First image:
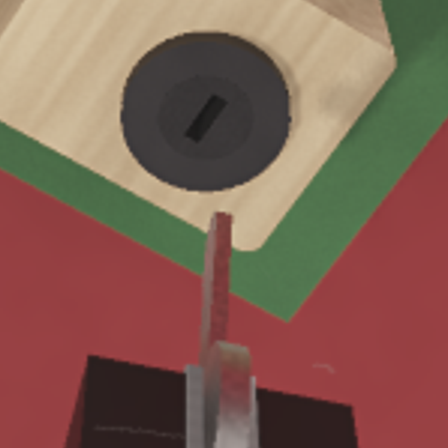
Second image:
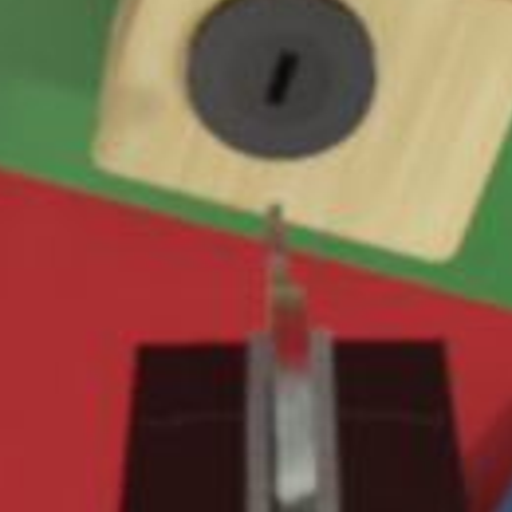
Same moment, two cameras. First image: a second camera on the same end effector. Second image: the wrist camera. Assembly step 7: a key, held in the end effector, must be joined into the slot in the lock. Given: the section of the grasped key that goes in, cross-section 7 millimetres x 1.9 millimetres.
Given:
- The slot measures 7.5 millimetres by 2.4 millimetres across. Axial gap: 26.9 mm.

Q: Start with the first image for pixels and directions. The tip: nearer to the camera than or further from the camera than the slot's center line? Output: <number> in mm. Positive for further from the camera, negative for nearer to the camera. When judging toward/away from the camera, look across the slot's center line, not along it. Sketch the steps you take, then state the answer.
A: The first image: tip at (218, 220), slot at (205, 118)
The second image: tip at (273, 212), slot at (281, 79)
Let g be the gap along the axis, d the offset away from the first image's camera, and s the offset to the right in the first image
s ≈ 1.2 mm
In the first image it looks 12.3 mm out along the axis: 0.48 g + 0.88 d = 12.3
In the second image it looks 14.1 mm out along the axis: 0.49 g - 0.84 d + 0.23 s = 14.1
Solving: g = 27.0 mm, d = -0.7 mm
Answer: -0.7

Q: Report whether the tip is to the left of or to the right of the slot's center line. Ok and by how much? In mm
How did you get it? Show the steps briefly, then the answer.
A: Tip at (218, 220), slot at (205, 118)
Gap along the axis ≈ 26.9 mm
Pushed straight in, it lands at (214, 113)
Its miss has a component of 9.0 px to the right
Scale that way ≈ 7.35 px/mm
Offset = 9.0 / 7.35 = 1.2 mm
Answer: 1.2 mm right

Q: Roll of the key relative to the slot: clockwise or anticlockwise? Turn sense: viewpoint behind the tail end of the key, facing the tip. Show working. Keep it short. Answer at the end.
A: Across its tip, its midline runs from (210, 218) to (226, 222)
Matched to the slot, that would run from (211, 216) to (225, 224)
So it's rolled about 19° anticlockwise
Answer: Anticlockwise

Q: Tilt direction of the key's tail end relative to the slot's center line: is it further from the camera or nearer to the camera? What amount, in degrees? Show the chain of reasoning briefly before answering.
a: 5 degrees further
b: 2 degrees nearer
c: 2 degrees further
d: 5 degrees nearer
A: Tip at (218, 220)
30 mm back along its center line: (208, 396)
If it were straight, that would be at (224, 376)
The difference has a component of 20.1 px further from the camera
At about 7.96 px/mm, that's 20.1 / 7.96 = 2.5 mm
Its tail end leans asin(2.5 / 30) = 5° that way, so its tip points nearer to the camera
Answer: a
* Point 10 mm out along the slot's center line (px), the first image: (206, 155)
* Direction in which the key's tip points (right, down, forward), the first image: [0.05, -0.42, 0.91]
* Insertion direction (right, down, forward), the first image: [0.00, -0.34, 0.94]
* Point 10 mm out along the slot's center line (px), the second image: (282, 122)
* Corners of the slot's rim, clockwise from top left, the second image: (281, 49), (300, 55), (281, 107), (262, 102)
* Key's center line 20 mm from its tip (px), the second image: (281, 312)
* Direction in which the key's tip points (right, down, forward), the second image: [-0.04, -0.25, 0.97]
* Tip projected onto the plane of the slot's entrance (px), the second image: (273, 86)
